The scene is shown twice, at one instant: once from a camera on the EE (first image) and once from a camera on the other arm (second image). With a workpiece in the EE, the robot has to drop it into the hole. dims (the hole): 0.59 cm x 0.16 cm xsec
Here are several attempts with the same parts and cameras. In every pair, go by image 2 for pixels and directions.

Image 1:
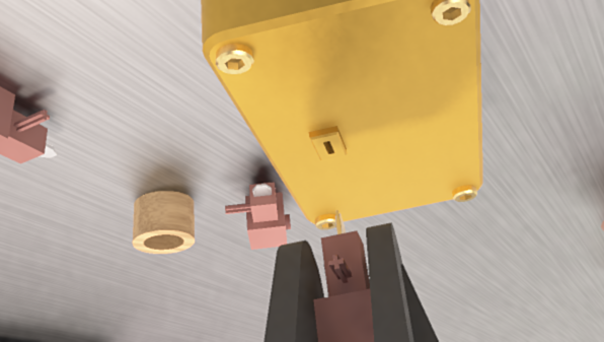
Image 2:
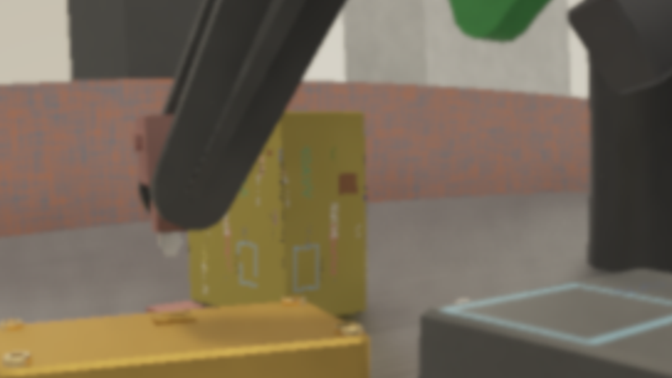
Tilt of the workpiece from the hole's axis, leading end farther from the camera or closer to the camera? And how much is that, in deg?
0.0°
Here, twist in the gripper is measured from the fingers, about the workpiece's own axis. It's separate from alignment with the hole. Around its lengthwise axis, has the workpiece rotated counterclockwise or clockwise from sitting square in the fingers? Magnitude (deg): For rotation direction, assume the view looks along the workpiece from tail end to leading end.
0.0°
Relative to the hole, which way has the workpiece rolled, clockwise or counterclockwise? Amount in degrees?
0.0°
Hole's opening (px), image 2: (173, 314)

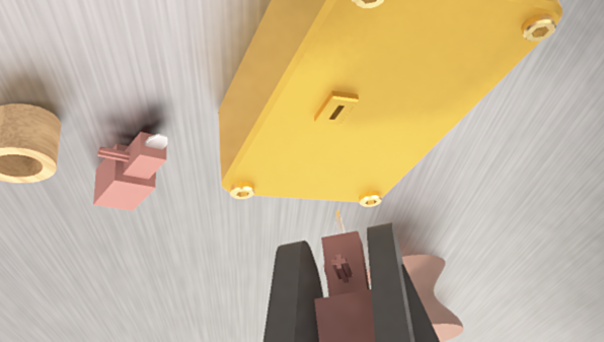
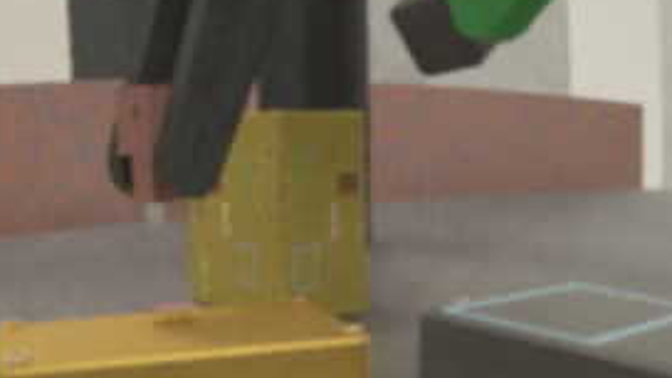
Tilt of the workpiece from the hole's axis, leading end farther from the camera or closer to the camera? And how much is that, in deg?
0.0°
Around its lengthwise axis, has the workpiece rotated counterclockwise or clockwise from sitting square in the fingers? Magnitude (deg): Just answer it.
2.4° clockwise
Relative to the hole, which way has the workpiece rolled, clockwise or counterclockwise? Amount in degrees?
32.4° counterclockwise
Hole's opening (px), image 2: (173, 314)

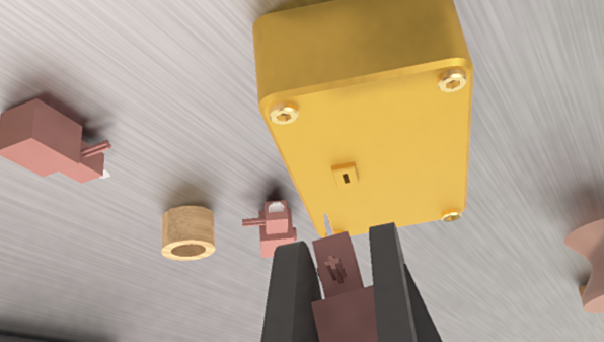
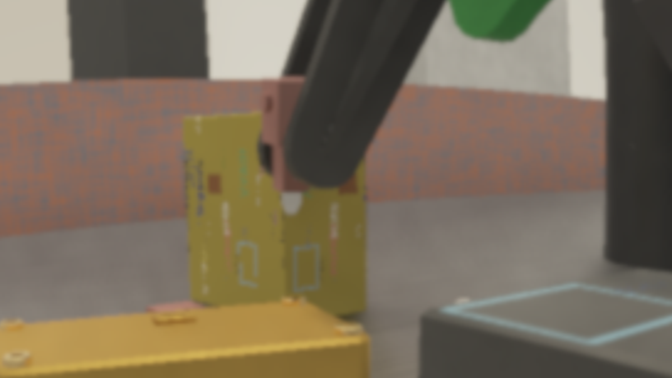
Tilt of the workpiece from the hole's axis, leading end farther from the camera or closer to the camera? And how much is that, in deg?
5.6° farther
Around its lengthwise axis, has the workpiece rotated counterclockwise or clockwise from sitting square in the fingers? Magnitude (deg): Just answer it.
2.5° clockwise
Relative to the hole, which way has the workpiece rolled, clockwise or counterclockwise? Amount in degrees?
0.4° counterclockwise
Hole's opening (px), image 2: (173, 314)
